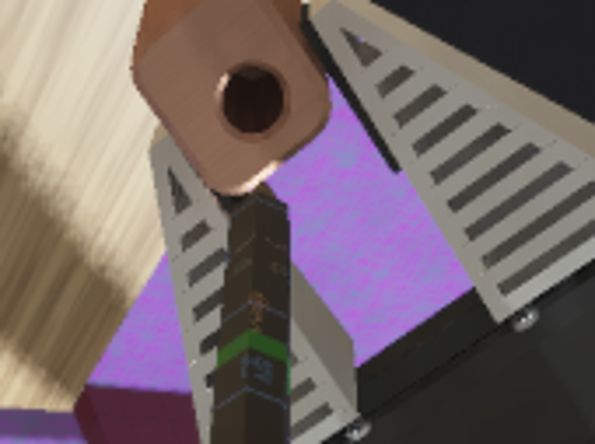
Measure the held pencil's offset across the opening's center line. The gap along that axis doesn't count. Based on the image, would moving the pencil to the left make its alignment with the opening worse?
No
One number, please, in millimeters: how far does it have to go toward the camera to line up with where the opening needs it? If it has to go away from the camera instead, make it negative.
+4.4 mm
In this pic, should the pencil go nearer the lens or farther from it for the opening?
Nearer
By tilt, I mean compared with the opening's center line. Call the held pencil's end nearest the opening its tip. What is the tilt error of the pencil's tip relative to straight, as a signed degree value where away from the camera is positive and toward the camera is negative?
-1.7°
